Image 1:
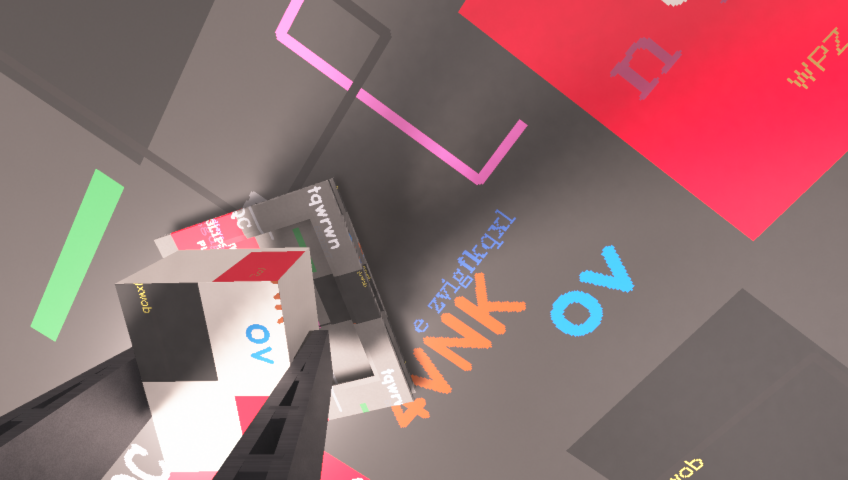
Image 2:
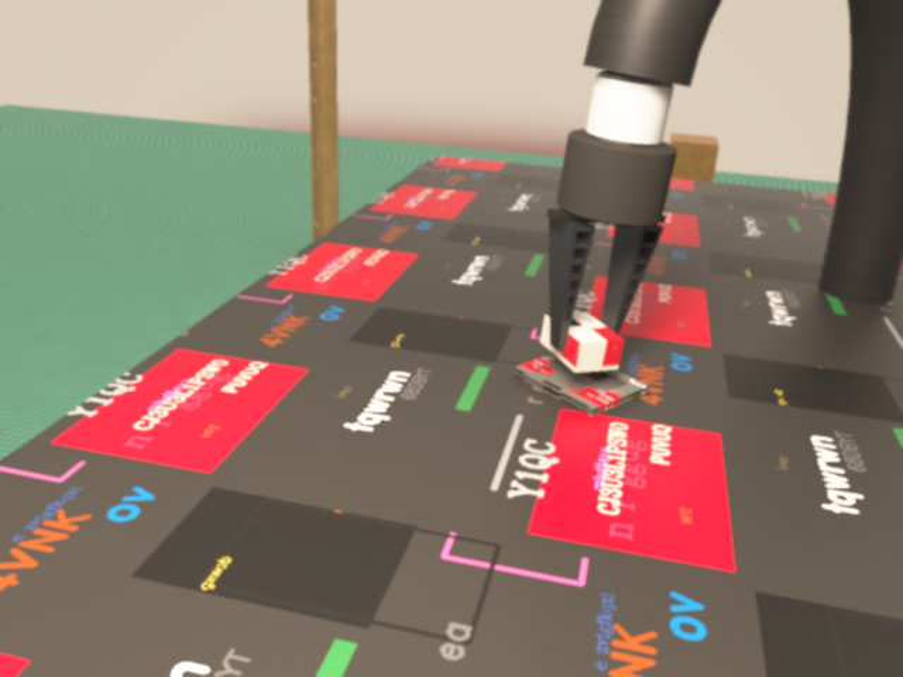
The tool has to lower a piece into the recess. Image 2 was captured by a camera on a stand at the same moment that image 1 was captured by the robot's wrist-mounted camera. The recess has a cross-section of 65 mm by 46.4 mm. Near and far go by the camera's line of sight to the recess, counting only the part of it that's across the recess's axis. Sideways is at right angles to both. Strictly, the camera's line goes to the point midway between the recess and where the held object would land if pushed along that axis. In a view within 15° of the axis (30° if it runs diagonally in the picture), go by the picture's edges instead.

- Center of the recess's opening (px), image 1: (286, 318)
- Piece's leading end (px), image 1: (258, 333)
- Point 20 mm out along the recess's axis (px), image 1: (260, 347)
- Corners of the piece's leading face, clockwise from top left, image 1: (179, 249), (309, 247), (328, 406), (214, 407)
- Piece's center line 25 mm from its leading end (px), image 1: (219, 382)
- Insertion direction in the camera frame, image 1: [0.09, -0.28, 0.96]
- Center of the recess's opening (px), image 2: (579, 375)
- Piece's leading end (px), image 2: (578, 355)
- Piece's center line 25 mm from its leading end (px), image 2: (583, 327)
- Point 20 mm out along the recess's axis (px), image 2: (582, 353)
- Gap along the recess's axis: 17.2 mm
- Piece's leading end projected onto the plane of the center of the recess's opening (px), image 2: (575, 373)
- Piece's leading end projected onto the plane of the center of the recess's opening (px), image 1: (281, 309)

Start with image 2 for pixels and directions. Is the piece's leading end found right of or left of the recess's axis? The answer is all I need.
Left

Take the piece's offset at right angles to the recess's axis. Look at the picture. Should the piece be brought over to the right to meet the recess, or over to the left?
right

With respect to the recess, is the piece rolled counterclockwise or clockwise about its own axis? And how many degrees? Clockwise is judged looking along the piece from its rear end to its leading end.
Clockwise, 17°

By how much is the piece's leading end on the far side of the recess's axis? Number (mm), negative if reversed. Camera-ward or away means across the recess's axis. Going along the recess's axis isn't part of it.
1.9

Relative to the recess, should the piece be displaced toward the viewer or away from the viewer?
Toward the viewer

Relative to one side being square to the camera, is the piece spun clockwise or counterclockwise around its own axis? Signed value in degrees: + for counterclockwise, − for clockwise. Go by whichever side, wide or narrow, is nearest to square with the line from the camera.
35

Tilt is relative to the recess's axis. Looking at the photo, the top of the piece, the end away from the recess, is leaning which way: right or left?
right
